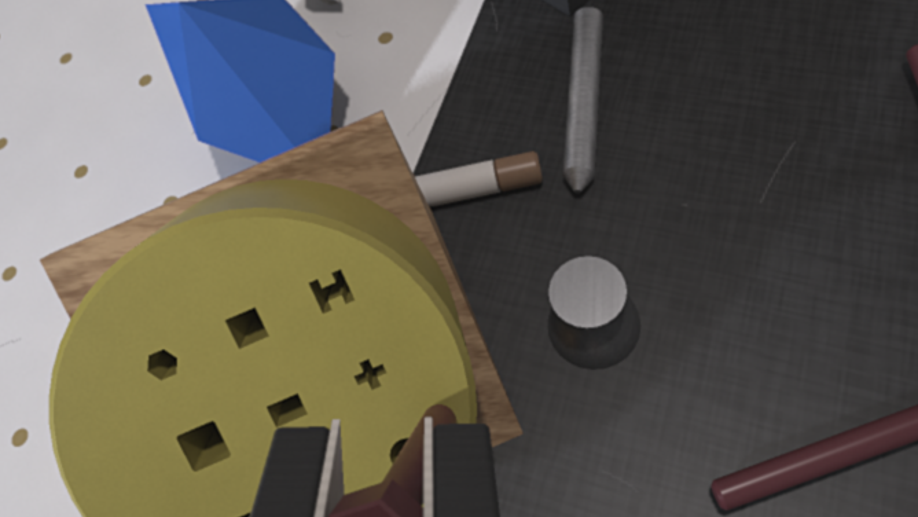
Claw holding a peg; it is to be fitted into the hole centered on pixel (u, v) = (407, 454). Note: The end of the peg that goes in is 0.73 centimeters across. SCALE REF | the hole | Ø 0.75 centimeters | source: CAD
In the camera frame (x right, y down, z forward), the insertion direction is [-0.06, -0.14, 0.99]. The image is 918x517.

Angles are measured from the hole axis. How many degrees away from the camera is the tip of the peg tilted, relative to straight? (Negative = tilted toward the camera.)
11°

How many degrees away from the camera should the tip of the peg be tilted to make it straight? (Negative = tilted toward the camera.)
-11°

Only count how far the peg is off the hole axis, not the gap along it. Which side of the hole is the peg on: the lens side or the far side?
the lens side

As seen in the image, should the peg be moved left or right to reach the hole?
Left

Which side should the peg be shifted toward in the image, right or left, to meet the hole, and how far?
Left, 7 mm

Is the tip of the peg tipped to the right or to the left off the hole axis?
Right

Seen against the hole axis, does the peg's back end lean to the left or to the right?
Left

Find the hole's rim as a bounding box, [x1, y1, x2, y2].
[389, 437, 425, 471]

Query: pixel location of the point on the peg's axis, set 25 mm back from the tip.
(422, 455)

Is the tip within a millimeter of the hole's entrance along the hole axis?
Yes

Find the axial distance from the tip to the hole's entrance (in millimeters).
1 mm

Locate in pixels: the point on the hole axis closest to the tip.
(407, 456)

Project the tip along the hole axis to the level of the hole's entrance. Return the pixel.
(439, 419)

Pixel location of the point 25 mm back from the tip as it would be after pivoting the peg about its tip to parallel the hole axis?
(448, 479)
